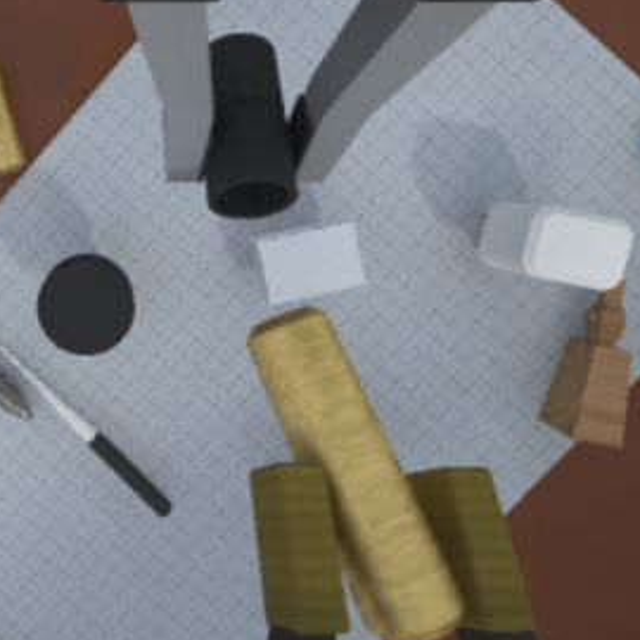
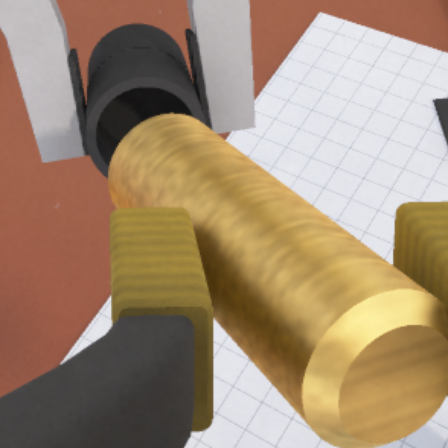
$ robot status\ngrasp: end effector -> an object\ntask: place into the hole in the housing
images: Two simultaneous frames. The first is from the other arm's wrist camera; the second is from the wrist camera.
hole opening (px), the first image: (252, 199)
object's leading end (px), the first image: (280, 317)
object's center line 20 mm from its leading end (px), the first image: (332, 433)
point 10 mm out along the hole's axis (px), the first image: (257, 245)
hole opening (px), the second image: (146, 135)
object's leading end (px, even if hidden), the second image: (158, 165)
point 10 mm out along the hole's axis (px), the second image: (149, 158)
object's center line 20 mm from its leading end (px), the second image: (233, 234)
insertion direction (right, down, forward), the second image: [0.01, -0.28, 0.96]
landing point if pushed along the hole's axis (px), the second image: (148, 103)
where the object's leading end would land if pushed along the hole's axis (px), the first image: (263, 188)

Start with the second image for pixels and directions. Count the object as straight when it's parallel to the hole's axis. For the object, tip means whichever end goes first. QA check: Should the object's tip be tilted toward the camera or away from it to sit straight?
The tip should be tilted 5° away from the camera.

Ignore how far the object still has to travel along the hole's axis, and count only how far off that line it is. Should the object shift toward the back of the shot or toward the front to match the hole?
Toward the back

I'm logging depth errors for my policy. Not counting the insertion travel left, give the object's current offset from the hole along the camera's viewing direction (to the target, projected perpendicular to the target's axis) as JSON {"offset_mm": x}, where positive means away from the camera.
{"offset_mm": -5}

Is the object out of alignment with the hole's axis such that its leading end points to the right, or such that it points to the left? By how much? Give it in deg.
19° left

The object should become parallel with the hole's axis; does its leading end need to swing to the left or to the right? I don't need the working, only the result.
right

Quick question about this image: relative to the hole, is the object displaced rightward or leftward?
It's displaced rightward.

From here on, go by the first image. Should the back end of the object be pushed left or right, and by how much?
Left, 17°

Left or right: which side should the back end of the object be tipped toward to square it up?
Left

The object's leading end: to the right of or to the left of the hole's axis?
right

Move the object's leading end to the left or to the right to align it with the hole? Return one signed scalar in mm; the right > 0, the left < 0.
-2
